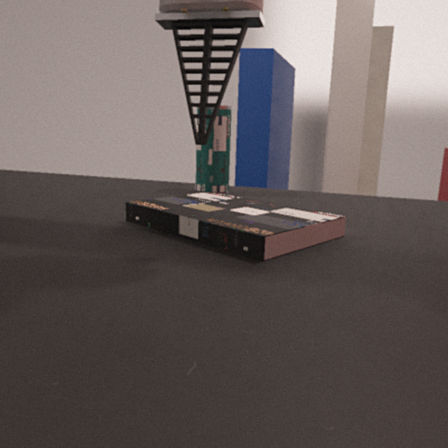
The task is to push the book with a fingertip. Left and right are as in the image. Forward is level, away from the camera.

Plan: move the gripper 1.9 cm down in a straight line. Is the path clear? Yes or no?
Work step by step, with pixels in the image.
Path of the gripper's tip: (200, 144) to (200, 167)
Height above the table: 9.0 cm to 7.1 cm
Nothing is in the way.
Answer: Yes
